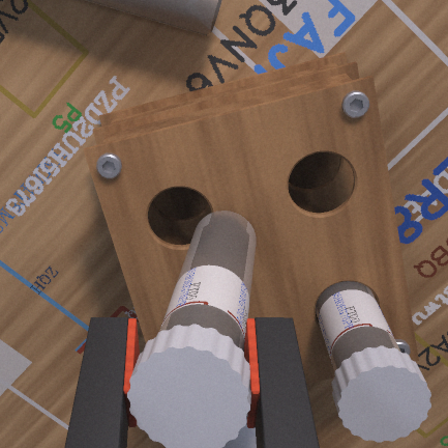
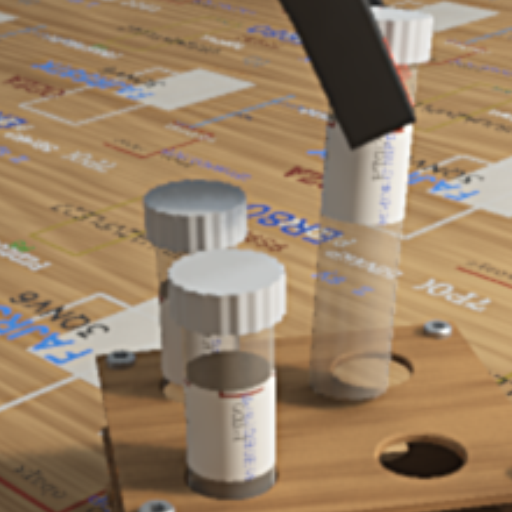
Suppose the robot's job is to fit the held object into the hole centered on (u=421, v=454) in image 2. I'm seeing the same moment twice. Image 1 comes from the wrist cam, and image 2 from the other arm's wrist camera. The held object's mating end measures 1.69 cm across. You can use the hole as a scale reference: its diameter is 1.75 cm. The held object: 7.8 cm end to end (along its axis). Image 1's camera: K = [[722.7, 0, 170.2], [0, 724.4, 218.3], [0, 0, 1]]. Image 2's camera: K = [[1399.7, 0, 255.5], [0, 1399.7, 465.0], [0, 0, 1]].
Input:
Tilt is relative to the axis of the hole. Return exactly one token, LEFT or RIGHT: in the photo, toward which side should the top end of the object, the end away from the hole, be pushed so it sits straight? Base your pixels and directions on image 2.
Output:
LEFT
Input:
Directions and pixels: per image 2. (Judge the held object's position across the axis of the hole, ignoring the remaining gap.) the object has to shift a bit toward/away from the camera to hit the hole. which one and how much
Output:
toward, 24.7 mm
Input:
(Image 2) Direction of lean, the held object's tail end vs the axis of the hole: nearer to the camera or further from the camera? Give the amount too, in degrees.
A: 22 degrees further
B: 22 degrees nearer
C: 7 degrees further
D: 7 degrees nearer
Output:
C
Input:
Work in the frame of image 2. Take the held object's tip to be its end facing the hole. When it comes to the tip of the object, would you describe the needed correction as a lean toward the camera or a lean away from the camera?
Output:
Away
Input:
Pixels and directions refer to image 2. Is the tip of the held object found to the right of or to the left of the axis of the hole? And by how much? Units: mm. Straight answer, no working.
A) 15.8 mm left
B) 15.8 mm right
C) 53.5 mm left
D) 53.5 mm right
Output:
A
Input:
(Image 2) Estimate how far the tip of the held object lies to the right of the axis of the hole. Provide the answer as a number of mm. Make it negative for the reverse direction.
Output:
-15.8
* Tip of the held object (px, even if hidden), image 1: (225, 239)
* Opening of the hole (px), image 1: (321, 184)
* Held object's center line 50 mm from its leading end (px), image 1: (205, 325)
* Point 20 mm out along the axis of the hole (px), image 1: (335, 213)
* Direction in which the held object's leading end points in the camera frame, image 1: [0.15, -0.33, 0.93]
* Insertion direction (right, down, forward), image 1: [0.03, -0.38, 0.92]
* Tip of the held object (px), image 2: (347, 388)
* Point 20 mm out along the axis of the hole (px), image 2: (426, 365)
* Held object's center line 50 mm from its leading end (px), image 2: (366, 156)
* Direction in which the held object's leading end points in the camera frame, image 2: [-0.05, 0.91, 0.41]
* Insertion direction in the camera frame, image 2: [0.01, 0.85, 0.52]
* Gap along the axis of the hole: 1.2 mm
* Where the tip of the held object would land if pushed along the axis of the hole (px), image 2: (347, 393)
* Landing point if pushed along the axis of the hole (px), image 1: (224, 237)
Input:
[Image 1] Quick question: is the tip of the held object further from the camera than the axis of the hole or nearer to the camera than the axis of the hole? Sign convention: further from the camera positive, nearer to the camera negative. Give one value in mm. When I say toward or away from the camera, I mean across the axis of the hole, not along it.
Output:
7.1
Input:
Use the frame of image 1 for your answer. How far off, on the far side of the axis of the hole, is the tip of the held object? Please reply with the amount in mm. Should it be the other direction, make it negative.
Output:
7.1
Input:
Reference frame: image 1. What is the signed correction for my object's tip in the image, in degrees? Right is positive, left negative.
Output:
-6°
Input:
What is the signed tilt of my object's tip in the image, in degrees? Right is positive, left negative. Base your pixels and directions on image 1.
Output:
6°
